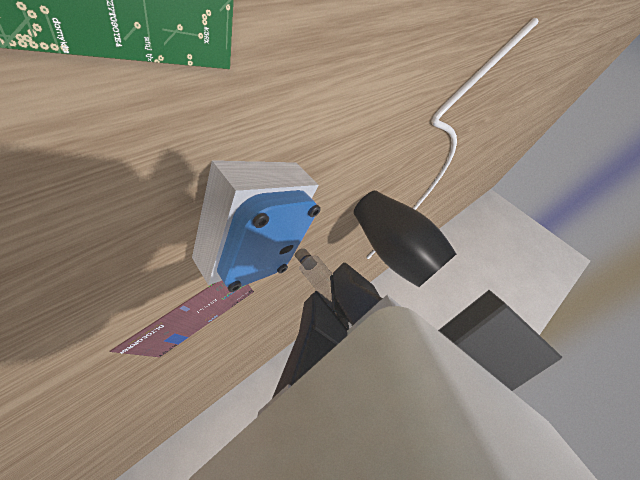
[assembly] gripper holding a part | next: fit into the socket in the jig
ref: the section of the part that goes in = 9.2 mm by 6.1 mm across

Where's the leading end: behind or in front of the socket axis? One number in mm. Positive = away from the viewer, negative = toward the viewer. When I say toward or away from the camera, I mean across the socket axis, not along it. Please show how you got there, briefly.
Leading end at [300, 252], socket at [286, 249]
Gap along the axis ≈ 4.0 mm
Pushed straight in, it lands at [295, 247]
Its miss has a component of 4.0 px away from the viewer
Scale that way ≈ 0.74 px/mm
Offset = 4.0 / 0.74 = 5.4 mm
=> +5.4
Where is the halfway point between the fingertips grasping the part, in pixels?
[338, 294]
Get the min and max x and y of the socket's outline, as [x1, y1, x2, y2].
[279, 244, 293, 254]
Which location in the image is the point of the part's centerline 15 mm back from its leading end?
[316, 272]
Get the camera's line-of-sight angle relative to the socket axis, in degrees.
65
